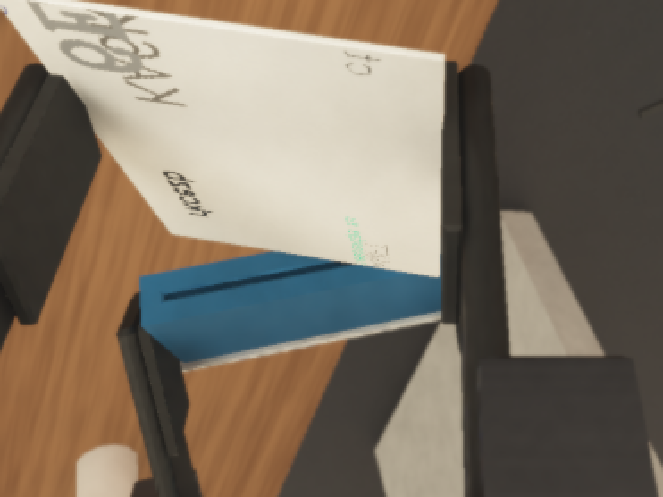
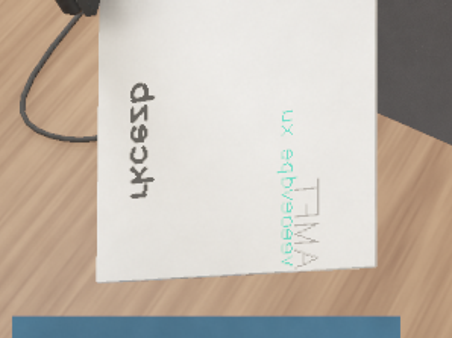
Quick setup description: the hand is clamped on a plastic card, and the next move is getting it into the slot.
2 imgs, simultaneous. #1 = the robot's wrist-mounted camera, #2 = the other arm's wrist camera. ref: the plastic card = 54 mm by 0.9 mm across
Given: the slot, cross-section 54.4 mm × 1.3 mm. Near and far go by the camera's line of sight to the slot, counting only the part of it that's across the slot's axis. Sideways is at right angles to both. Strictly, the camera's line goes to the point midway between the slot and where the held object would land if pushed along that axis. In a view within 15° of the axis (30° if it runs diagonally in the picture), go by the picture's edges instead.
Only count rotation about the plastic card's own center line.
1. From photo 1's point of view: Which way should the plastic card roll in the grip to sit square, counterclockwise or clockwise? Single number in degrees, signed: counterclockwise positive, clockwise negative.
9

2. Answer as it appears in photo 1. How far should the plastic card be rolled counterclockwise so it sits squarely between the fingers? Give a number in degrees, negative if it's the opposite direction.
9
